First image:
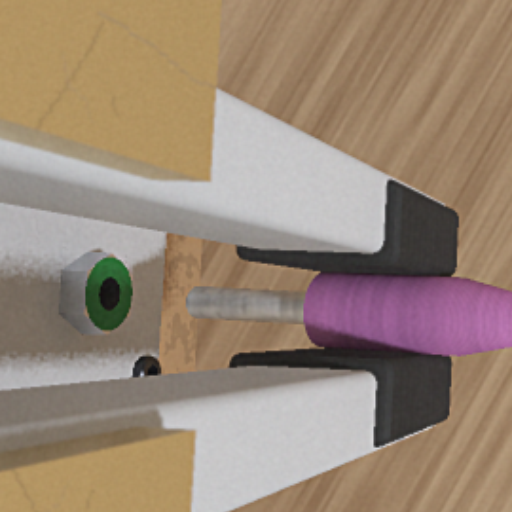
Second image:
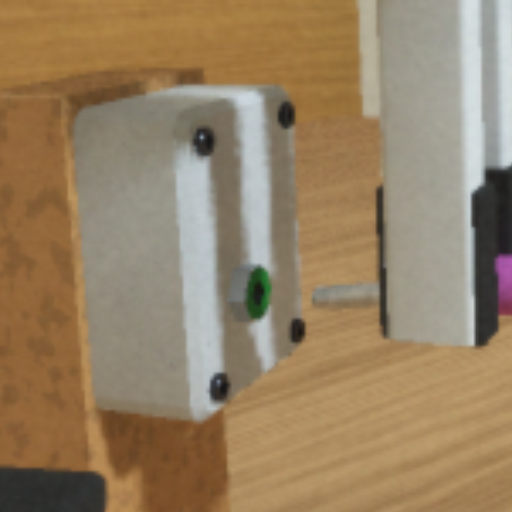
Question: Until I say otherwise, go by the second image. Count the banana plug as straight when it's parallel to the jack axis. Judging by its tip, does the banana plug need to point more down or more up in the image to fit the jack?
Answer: up

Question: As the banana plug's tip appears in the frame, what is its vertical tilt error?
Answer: Tip tilted down

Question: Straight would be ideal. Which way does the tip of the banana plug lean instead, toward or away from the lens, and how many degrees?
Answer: Away from the lens, 3°

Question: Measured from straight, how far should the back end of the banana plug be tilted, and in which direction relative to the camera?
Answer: 3°, away from the camera

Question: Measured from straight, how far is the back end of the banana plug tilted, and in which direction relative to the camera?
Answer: 3°, toward the camera
